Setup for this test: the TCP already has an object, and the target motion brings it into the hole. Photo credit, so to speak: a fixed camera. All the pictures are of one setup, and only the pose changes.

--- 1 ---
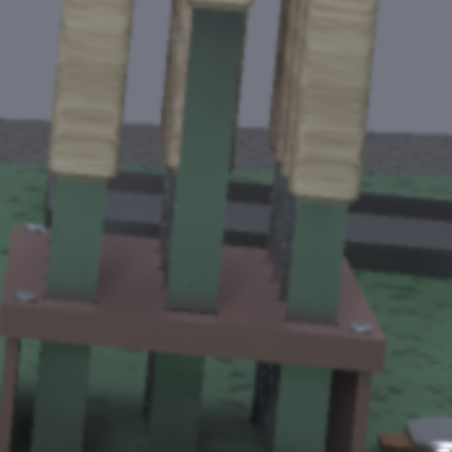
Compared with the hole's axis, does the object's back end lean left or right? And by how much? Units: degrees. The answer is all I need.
0°
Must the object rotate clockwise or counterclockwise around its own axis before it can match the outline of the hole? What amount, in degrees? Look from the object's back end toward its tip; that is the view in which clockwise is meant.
0°
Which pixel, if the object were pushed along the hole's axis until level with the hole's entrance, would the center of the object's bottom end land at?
(190,311)

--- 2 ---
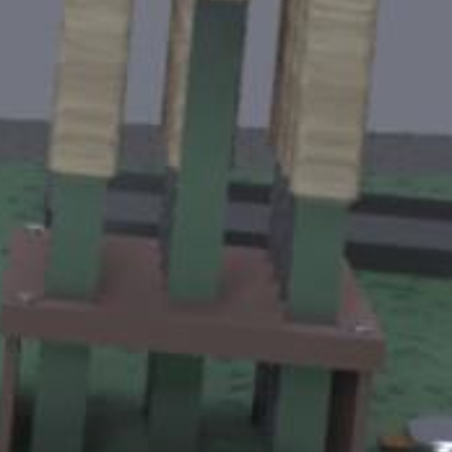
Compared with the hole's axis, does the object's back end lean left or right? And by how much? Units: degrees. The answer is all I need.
0°
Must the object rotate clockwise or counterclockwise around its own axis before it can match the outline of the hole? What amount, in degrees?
0°
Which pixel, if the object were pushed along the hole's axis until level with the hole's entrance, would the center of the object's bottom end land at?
(190,311)

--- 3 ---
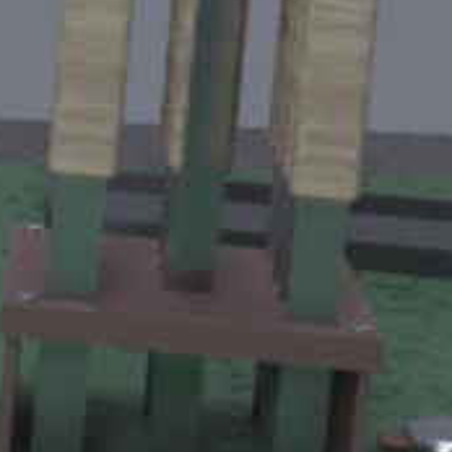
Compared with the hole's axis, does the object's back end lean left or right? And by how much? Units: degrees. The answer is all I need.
0°
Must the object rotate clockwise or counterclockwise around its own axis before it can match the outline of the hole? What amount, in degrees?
31° clockwise
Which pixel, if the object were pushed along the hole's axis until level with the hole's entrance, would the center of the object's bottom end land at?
(189,307)

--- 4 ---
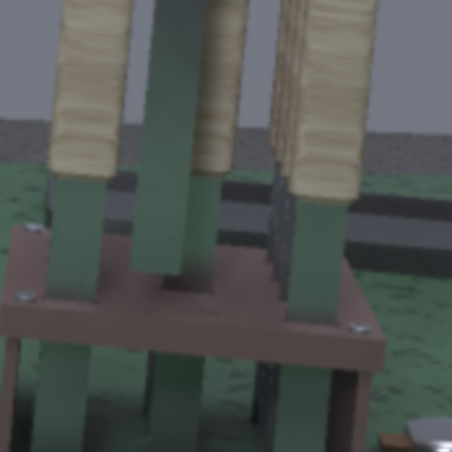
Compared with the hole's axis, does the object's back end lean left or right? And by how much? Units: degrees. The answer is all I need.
0°
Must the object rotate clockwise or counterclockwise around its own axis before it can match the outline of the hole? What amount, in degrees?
1° clockwise
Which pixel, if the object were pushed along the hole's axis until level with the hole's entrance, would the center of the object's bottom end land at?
(150,314)

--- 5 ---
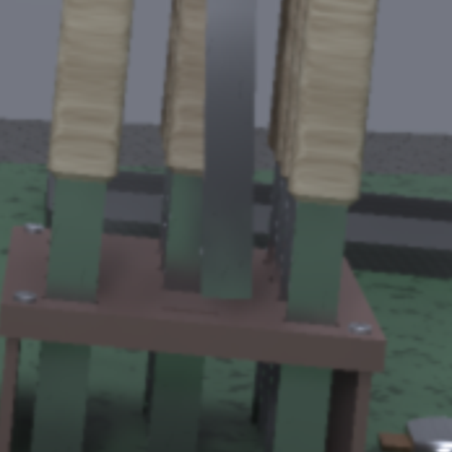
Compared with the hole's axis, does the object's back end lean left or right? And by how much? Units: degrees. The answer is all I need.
4° left
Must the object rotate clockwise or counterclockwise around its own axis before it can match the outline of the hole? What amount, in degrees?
2° counterclockwise
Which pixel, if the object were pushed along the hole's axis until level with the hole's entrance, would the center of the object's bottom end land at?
(224,315)

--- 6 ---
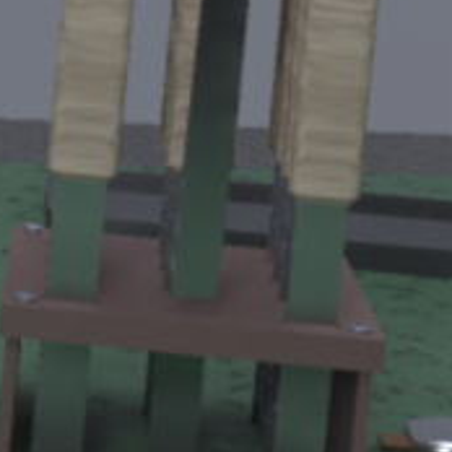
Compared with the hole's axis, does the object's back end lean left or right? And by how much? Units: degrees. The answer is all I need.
1° right
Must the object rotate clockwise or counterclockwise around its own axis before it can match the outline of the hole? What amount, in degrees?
21° clockwise
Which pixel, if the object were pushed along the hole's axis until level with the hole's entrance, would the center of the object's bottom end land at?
(190,313)
